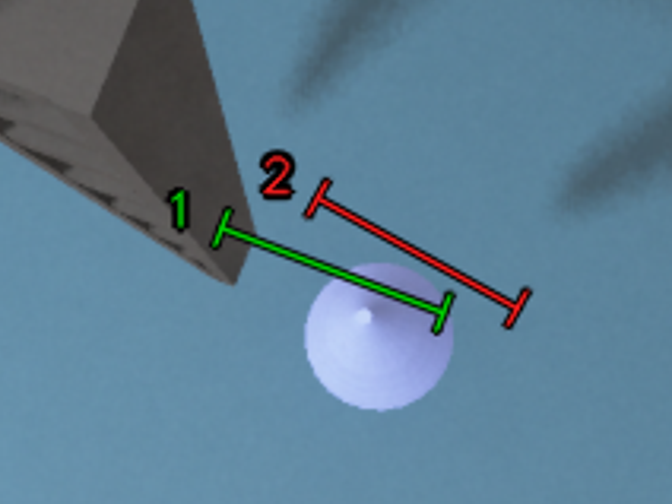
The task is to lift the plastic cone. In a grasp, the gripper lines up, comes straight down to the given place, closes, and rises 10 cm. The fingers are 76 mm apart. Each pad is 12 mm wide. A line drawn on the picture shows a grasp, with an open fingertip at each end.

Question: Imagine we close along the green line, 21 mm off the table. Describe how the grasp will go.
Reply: It slips out as the fingers close.
